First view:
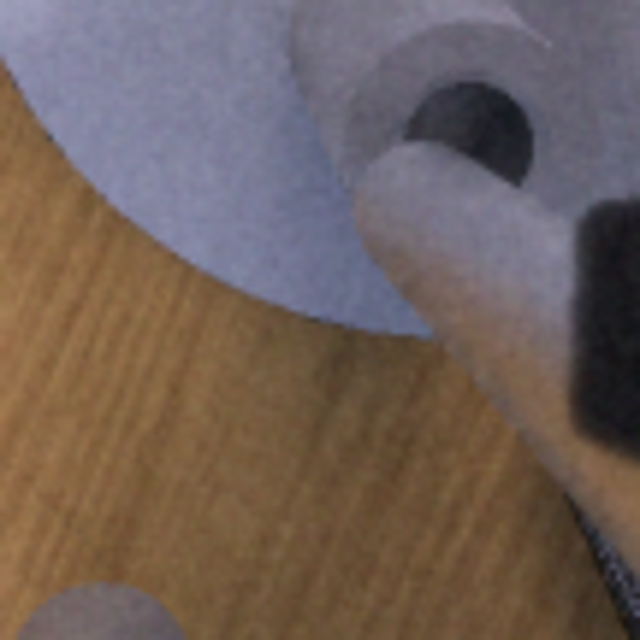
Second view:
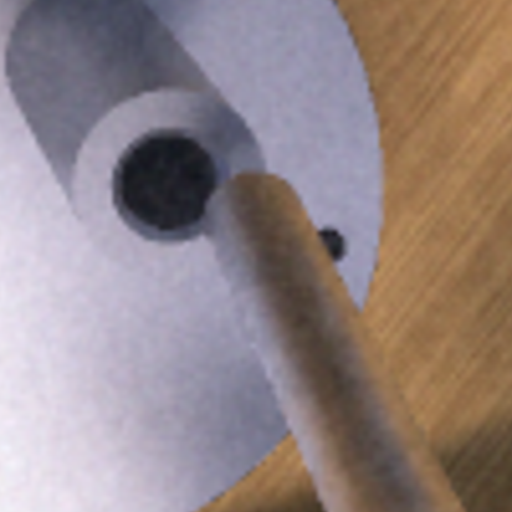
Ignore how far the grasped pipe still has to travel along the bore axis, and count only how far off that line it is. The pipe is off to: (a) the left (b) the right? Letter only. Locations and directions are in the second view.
b
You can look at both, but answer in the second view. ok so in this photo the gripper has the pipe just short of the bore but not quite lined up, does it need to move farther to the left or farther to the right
farther to the left
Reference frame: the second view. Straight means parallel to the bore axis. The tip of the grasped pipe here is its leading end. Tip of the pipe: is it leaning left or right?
Right.
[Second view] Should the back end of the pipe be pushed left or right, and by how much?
Right, 2°
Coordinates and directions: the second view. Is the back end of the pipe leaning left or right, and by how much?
Left, 2°
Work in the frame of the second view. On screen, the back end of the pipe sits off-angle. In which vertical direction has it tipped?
Down
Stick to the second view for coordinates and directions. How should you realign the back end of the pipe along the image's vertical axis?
Tilt it up
